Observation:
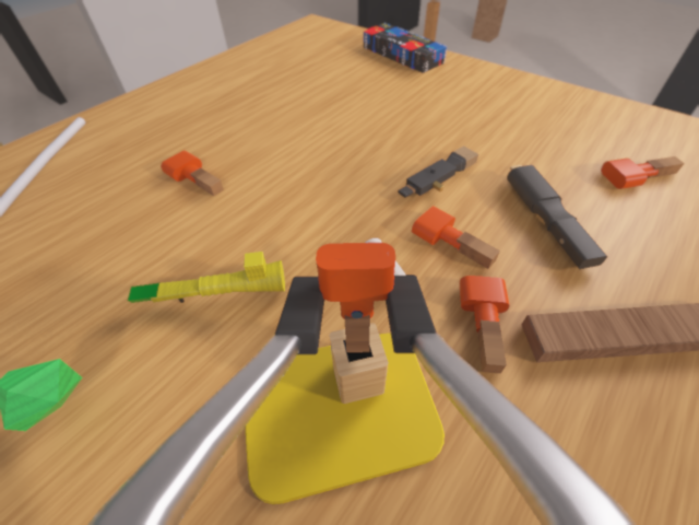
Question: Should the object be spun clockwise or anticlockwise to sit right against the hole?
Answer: anticlockwise
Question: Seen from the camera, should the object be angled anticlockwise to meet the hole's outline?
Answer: Yes
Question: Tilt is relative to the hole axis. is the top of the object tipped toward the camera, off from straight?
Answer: no
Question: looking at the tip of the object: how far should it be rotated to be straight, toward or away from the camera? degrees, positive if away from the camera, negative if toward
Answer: +2°
